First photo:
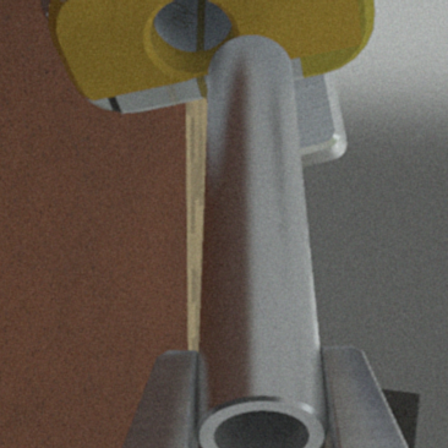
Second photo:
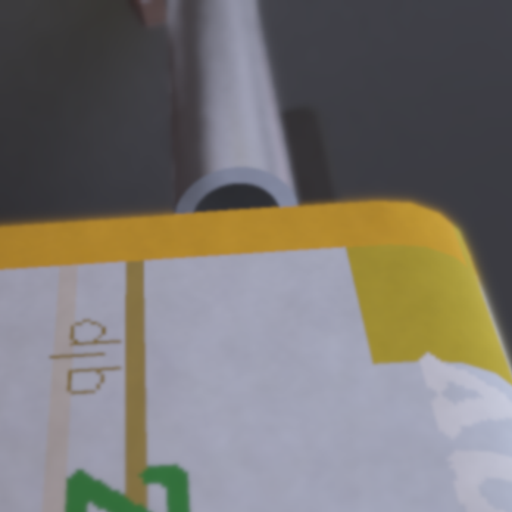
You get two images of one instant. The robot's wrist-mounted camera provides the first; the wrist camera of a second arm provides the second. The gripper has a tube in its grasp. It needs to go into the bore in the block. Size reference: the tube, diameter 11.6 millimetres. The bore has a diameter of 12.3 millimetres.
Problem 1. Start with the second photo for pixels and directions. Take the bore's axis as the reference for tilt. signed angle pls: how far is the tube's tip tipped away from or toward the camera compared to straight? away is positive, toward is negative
-4°
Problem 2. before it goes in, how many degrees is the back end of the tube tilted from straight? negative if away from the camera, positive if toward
-4°
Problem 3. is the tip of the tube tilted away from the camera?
no
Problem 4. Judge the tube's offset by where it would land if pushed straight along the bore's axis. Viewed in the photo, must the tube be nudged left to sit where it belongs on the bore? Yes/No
Yes
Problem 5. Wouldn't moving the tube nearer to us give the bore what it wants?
No
